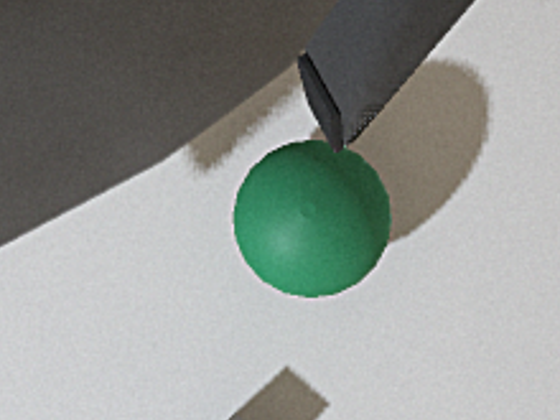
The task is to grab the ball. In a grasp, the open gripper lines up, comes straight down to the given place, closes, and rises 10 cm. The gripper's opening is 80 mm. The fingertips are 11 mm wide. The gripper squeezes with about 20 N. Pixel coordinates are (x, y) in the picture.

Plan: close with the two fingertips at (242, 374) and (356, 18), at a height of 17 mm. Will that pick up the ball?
Yes
